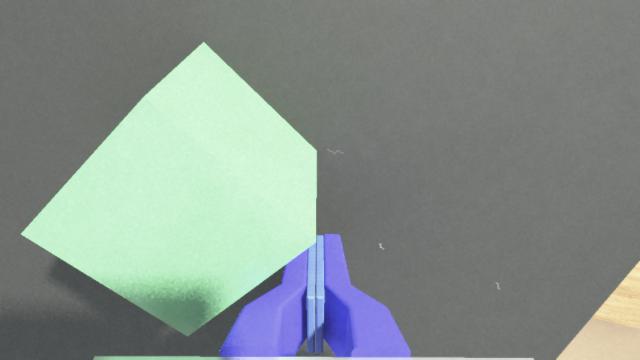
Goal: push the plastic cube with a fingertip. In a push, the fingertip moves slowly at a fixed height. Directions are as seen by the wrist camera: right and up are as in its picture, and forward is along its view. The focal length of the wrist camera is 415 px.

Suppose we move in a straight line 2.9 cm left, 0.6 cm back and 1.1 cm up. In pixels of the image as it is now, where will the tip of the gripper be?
(223, 231)

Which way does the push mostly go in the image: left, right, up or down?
left

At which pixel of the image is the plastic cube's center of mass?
(195, 184)

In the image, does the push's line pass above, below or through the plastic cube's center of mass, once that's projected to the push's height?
Below it

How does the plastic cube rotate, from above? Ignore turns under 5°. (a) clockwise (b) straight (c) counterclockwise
a
